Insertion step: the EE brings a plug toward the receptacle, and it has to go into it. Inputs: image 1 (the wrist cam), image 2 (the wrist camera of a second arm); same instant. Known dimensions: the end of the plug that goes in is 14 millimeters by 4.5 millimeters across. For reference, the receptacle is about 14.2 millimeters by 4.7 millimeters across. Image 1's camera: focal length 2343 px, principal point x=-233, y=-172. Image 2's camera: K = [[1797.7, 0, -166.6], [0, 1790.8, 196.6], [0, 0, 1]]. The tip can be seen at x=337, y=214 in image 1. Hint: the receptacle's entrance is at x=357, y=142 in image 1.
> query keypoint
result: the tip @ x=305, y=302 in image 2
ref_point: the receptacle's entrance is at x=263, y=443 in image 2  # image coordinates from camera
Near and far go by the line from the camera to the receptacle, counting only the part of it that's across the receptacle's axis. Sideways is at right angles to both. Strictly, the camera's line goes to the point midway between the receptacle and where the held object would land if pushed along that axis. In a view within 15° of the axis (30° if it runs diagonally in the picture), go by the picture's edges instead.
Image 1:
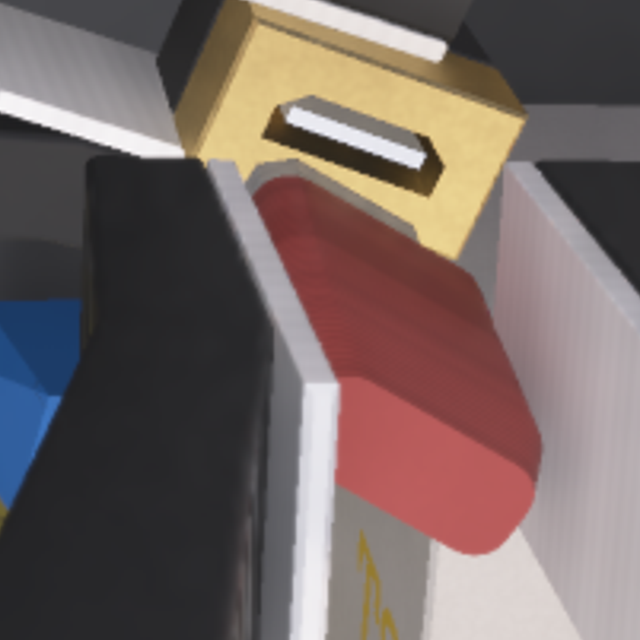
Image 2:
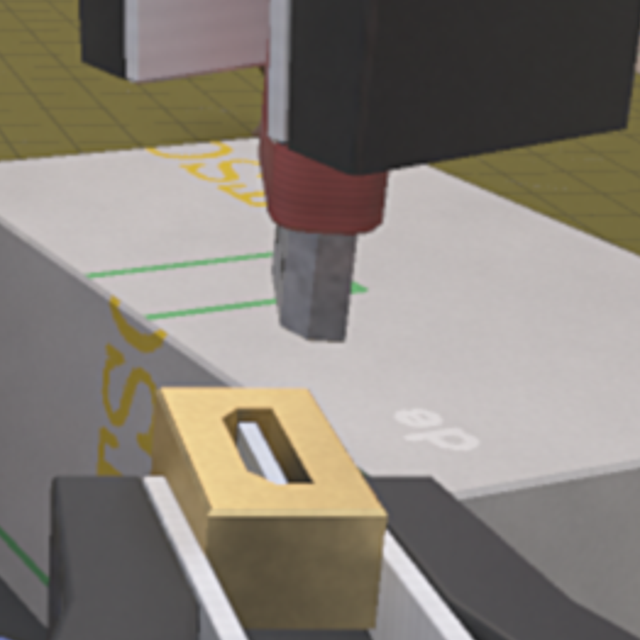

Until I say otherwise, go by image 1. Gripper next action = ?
Tilt the plug's back end 2.8 degrees right and 3.1 degrees to the far side, pivoting on its tip. Roll it 9.2 degrees counterclockwise, as seen from its back end. Move the plug 3.6 mm right and 1.9 mm to the far side. Then slide it straight in.
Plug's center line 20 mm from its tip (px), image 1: x=374, y=339
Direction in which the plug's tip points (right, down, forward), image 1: [0.12, -0.24, 0.96]
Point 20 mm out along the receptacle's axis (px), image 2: x=281, y=207
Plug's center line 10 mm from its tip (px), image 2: x=318, y=179
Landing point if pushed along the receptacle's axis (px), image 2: x=291, y=465
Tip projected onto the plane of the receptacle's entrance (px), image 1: x=304, y=140
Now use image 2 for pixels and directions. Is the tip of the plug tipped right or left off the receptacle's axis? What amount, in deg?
1.0 degrees left
